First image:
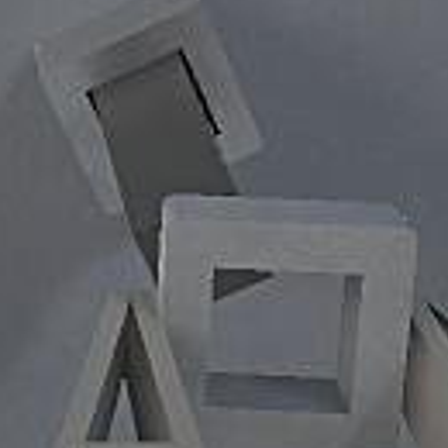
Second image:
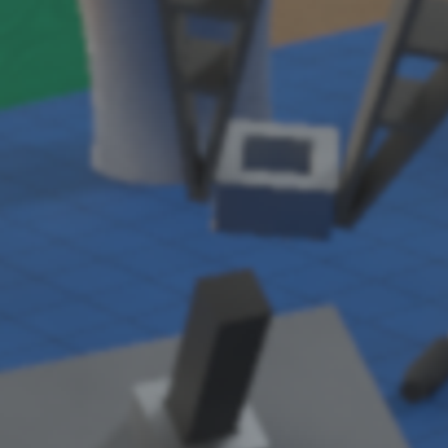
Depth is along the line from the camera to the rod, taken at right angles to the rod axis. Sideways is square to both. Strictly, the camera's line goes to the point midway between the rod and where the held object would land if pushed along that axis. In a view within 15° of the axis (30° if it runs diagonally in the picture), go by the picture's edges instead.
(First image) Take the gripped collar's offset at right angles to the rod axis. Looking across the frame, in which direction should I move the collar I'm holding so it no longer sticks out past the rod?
To the left.
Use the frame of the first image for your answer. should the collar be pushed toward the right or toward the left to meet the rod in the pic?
toward the left
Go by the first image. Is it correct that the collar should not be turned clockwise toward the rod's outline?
Yes
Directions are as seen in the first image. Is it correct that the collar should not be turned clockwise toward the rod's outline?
Yes
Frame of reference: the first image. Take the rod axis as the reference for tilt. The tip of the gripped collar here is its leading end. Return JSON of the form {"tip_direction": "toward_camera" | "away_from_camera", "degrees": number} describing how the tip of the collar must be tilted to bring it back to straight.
{"tip_direction": "toward_camera", "degrees": 16}
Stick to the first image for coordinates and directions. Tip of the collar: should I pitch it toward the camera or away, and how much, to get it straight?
Toward, 16°
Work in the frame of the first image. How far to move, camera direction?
3 mm away from the camera.
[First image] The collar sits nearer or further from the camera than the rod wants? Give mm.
Nearer, 3 mm.
